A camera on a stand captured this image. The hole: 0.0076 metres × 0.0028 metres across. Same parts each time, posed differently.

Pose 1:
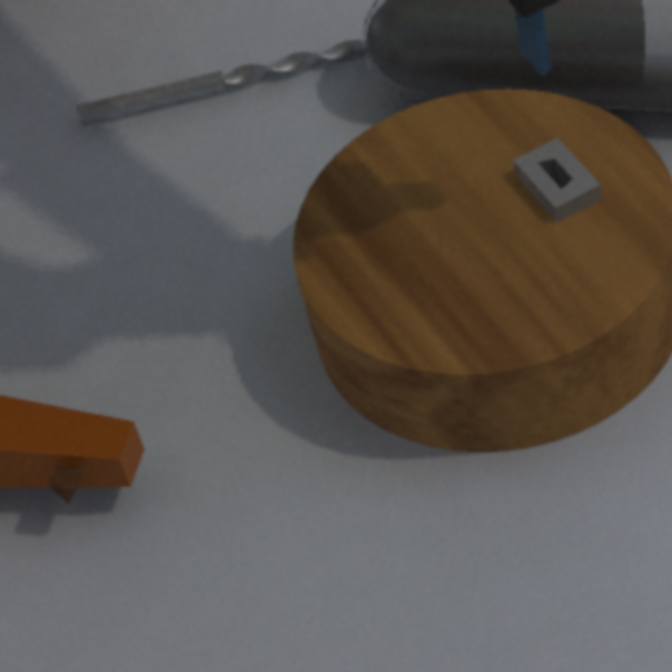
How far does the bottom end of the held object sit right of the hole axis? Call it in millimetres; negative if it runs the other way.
0
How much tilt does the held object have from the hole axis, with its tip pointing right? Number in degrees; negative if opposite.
0
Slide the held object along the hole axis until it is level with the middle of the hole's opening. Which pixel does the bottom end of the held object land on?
[554, 173]

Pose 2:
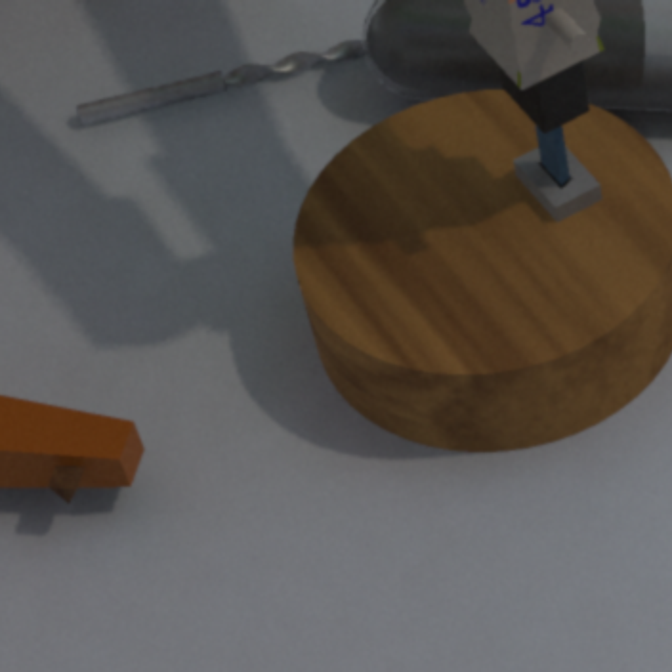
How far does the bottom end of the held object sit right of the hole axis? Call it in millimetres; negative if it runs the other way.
0
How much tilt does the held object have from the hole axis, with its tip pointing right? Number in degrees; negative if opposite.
0
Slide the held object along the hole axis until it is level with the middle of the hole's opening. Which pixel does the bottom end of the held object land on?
[556, 172]

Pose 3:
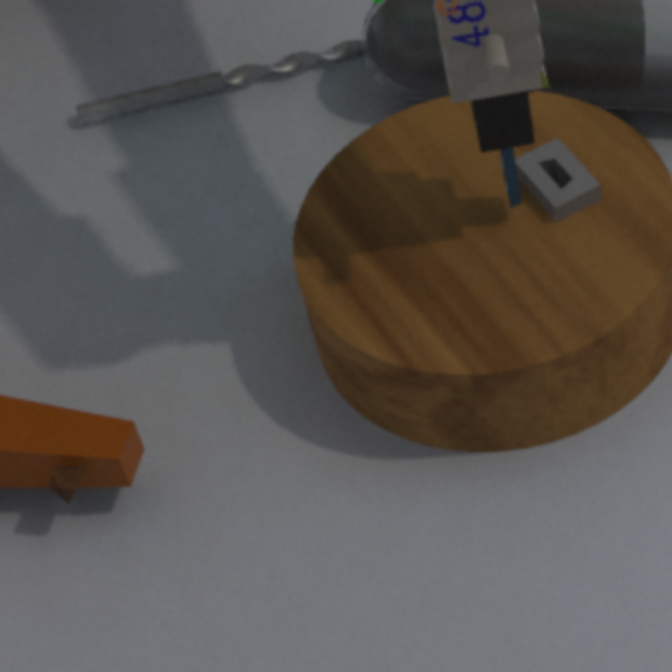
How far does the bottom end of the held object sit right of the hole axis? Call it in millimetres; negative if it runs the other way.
-7
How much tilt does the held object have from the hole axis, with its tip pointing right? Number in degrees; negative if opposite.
-1
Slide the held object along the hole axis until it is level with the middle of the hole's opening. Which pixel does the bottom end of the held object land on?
[513, 195]
